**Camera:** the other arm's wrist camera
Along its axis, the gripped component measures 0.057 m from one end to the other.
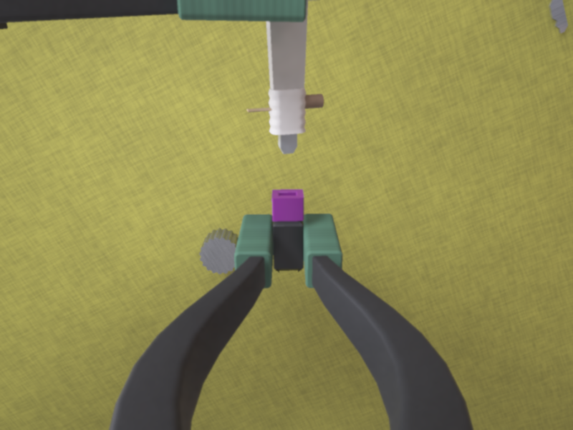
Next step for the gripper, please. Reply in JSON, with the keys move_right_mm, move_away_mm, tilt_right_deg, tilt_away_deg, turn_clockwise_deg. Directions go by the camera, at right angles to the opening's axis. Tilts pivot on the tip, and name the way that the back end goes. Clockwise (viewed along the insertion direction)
{"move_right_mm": -0.1, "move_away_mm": 0.0, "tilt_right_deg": 0, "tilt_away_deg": 0, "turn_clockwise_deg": 14}
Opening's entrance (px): [287, 193]
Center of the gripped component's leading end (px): [287, 152]
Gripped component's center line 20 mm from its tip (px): [287, 74]
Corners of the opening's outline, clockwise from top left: [279, 192], [296, 191], [296, 195], [279, 195]
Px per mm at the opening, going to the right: 3.6
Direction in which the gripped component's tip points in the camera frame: [0.01, 0.90, 0.43]
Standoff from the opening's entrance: 1.2 cm
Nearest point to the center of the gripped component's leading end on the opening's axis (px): [287, 152]
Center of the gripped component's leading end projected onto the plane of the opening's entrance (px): [288, 193]
